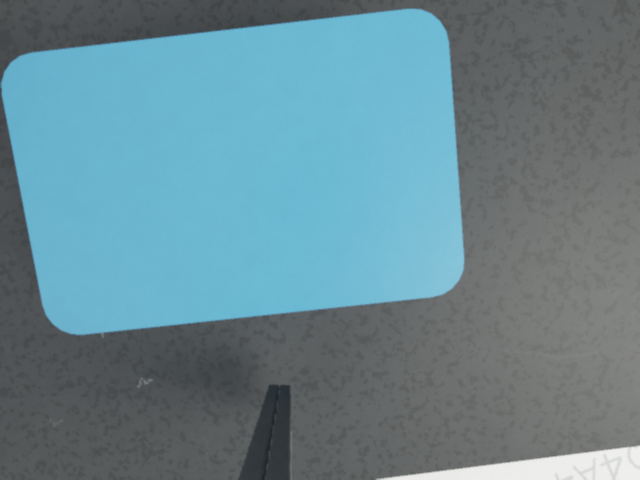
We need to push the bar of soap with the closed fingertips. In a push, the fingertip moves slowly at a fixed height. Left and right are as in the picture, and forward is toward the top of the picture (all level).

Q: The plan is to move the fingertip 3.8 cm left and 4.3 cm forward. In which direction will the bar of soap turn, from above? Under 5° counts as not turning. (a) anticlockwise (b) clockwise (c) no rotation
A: b
